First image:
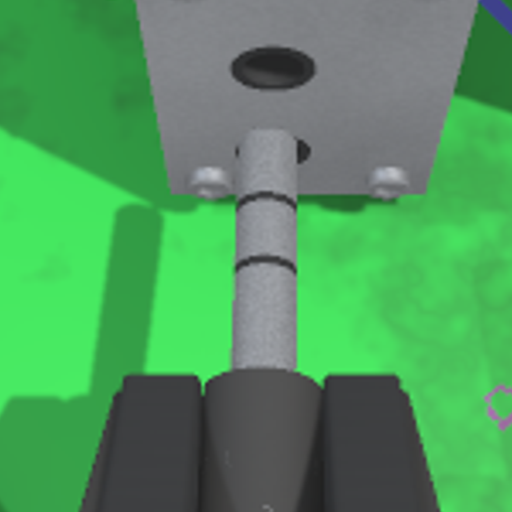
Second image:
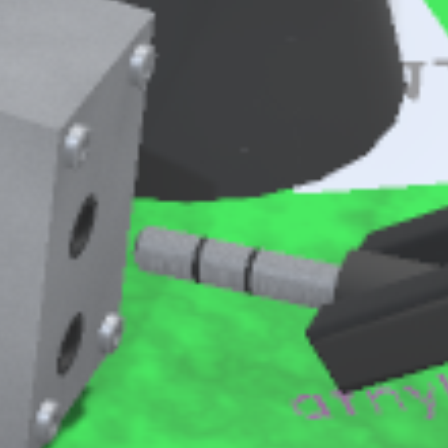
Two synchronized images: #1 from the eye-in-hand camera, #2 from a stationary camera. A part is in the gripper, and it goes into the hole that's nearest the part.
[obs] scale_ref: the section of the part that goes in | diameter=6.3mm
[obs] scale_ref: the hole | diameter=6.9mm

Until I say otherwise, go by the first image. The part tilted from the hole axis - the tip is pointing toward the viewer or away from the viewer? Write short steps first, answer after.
If it were straight, the part would be seen about 63° from end-on
It's seen about 54° from end-on
Its back end leans 63 - 54 = 9° toward the viewer, so its tip points away from the viewer
Answer: Away
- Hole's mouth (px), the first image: (273, 69)
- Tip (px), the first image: (268, 138)
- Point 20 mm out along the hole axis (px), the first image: (273, 236)
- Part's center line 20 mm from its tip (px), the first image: (264, 301)
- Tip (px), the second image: (139, 246)
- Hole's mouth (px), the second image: (83, 226)
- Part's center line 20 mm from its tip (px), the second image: (276, 276)
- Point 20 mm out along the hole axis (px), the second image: (218, 273)
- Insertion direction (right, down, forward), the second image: [-0.86, -0.24, 0.46]
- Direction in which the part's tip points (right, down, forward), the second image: [-0.84, -0.11, 0.53]
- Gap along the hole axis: 8.6 mm
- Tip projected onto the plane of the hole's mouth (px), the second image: (81, 226)
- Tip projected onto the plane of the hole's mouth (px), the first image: (268, 67)
